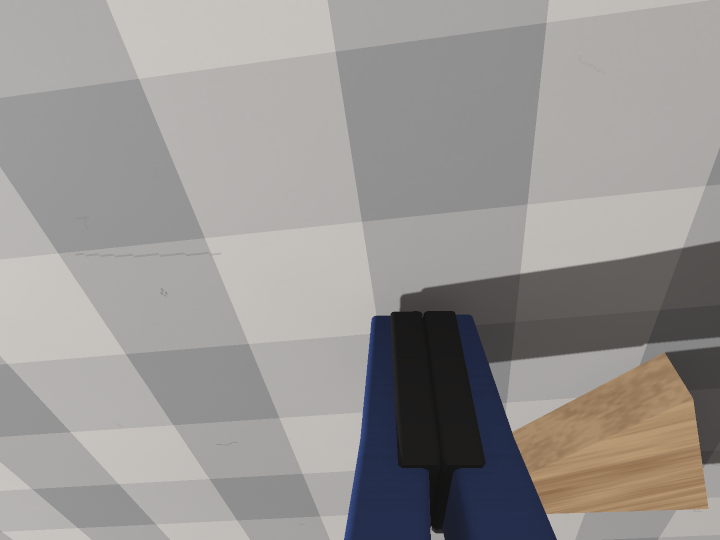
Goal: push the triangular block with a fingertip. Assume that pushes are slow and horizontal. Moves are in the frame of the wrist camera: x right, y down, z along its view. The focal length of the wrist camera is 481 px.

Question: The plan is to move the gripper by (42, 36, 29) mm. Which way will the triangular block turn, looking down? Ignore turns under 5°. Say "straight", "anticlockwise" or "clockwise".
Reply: anticlockwise
